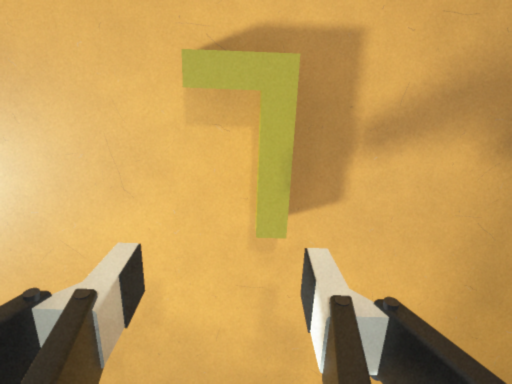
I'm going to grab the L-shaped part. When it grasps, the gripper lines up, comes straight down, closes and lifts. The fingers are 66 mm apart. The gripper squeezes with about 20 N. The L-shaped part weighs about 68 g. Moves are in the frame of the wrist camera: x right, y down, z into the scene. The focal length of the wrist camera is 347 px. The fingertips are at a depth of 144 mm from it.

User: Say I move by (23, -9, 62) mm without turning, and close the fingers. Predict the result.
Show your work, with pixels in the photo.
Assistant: Open fingertips: (215, 230) and (326, 233)
Their height above the table: 26 mm
Way in: clear.
The fingers overlap it by 4 mm from their tips.
Width at the pads: 17 mm
Once gripped, the pads press on it head-on.
Weight: about 68 g
Center of mass: (261, 126), 57 mm horizontally from the middle of where it's gripped
The pads can hold that.
Answer: It's held firmly, and lifts cleanly.

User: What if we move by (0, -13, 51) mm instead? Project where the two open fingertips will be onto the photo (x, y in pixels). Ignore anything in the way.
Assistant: (173, 225) and (290, 228)

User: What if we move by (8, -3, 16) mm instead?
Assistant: (171, 254) and (315, 258)

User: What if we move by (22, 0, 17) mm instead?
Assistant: (202, 259) and (344, 263)

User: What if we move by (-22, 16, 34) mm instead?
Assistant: (121, 284) and (250, 287)

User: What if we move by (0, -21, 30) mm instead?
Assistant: (162, 213) and (294, 217)

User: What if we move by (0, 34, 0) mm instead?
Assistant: (143, 349) and (302, 352)

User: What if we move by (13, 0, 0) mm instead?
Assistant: (175, 267) and (333, 271)

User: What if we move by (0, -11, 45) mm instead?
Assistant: (170, 228) and (291, 232)
